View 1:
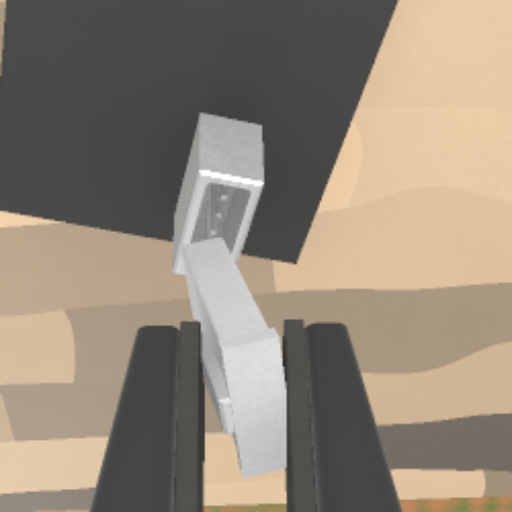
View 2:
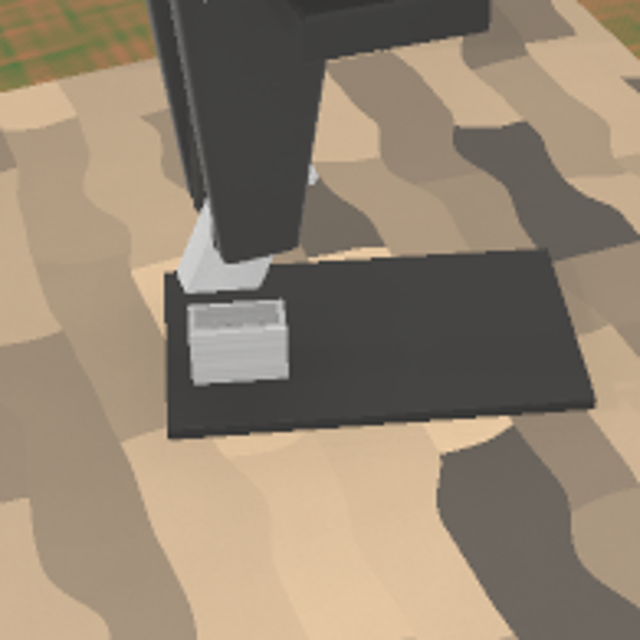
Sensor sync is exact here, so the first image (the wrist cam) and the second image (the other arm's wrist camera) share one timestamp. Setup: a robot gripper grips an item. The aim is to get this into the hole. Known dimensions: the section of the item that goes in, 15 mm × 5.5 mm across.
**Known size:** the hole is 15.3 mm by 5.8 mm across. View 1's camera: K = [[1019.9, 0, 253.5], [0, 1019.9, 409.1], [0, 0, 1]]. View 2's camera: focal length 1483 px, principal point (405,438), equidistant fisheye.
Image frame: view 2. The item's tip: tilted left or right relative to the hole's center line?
left
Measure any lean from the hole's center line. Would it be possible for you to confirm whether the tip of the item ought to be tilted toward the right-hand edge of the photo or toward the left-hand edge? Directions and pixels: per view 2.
It ought to be tilted toward the right-hand edge.
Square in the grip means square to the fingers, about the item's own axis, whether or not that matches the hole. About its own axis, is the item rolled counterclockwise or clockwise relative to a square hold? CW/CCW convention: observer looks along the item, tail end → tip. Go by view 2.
counterclockwise
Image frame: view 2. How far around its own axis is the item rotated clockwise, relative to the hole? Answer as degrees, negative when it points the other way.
-20
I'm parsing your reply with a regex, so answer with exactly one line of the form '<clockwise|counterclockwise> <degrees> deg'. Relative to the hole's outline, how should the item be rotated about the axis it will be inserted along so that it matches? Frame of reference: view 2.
clockwise 20 deg
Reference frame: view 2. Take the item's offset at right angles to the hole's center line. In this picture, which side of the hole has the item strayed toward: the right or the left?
It has strayed toward the left.
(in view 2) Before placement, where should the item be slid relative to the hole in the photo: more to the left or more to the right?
It should be slid more to the right.
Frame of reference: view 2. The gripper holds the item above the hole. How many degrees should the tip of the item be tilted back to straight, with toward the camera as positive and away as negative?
+7°
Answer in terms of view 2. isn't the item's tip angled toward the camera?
no
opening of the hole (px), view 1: (216,231)
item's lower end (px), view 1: (210,293)
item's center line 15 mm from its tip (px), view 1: (234,348)
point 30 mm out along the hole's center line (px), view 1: (215,407)
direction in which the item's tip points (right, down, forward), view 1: [-0.22, -0.52, 0.82]
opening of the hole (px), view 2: (236,315)
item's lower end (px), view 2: (217,280)
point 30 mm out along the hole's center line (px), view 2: (228,181)
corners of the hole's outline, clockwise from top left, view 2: (194,308), (277,302), (279,323), (195,329)
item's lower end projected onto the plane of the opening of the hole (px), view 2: (220,316)
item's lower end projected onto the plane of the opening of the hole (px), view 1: (210,248)
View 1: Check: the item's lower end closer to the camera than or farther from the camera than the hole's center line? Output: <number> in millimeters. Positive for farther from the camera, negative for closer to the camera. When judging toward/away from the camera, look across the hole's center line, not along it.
3
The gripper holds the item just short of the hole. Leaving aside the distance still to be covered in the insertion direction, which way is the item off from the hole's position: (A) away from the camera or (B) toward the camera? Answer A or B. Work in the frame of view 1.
A
